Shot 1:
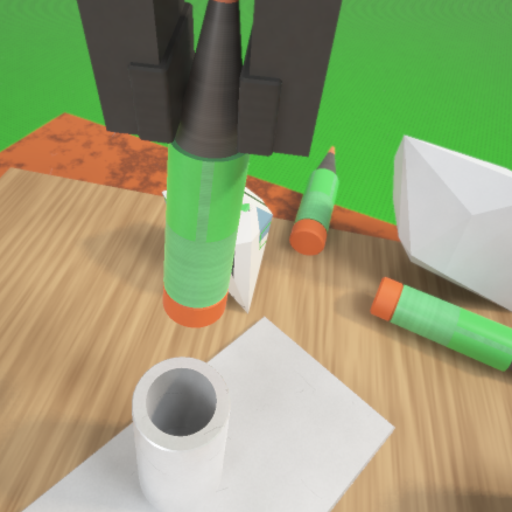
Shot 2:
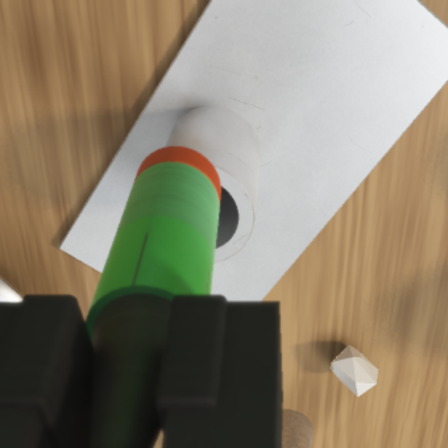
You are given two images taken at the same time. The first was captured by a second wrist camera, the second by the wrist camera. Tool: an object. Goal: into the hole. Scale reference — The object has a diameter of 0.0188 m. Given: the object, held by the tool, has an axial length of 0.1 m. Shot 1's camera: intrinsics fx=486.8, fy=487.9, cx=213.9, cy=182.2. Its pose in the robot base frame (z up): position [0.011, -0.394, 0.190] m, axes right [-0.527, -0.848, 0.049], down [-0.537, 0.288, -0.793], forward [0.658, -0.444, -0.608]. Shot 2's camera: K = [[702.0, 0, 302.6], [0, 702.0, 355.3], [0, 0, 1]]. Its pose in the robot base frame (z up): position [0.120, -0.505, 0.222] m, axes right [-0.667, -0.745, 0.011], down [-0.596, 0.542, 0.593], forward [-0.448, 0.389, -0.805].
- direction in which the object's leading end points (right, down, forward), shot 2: [-0.05, -0.60, 0.80]
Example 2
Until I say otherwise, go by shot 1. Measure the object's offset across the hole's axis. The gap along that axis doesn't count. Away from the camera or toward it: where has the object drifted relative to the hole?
Away from it
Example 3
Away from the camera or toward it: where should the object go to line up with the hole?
Toward it
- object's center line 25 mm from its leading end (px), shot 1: (200, 243)
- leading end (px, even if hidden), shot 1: (194, 303)
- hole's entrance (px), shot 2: (199, 215)
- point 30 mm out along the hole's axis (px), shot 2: (185, 272)
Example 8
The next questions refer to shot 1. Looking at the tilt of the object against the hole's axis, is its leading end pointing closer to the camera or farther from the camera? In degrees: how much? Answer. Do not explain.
1° farther
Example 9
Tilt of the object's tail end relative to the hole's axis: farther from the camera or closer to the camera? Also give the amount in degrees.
1° closer
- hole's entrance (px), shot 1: (181, 400)
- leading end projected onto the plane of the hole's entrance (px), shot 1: (192, 347)
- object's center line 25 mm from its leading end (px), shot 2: (167, 237)
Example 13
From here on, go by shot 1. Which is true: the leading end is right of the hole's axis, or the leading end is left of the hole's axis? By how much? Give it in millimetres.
3 mm right
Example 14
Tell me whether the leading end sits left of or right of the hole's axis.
right
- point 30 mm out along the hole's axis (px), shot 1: (182, 339)
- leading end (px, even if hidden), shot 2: (179, 185)
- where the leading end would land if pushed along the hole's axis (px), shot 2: (191, 149)
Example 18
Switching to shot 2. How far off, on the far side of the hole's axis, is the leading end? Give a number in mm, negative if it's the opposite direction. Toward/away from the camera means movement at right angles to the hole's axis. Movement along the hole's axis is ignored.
-17
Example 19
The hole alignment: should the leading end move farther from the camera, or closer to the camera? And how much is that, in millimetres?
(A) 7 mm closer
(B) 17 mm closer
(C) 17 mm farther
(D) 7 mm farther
C
